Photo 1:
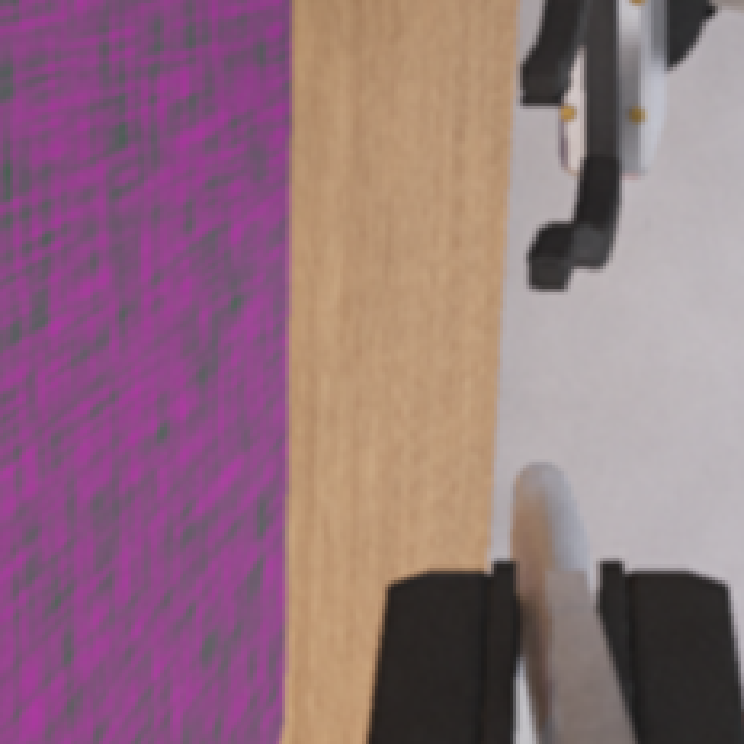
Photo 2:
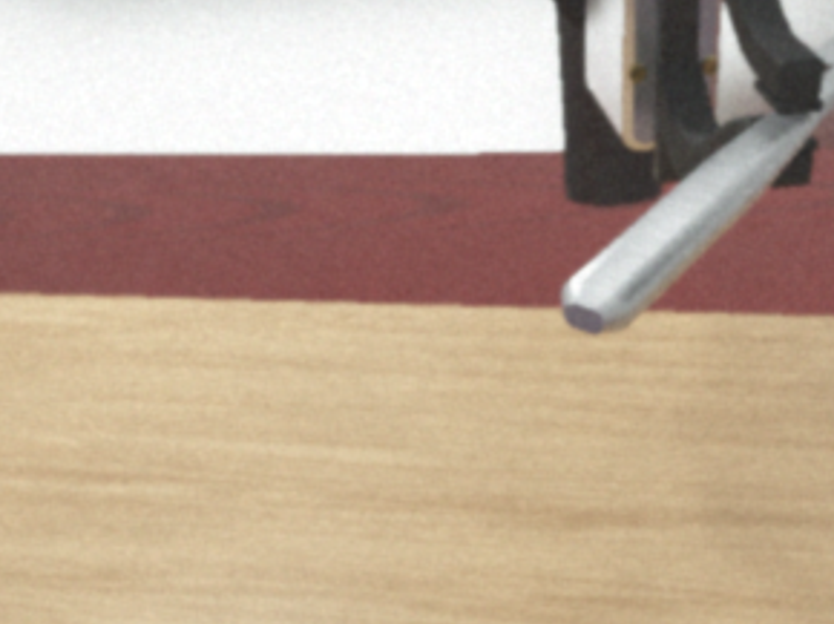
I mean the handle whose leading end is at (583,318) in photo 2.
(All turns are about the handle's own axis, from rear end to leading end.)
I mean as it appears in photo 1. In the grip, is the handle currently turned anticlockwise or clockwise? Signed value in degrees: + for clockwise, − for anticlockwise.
-3
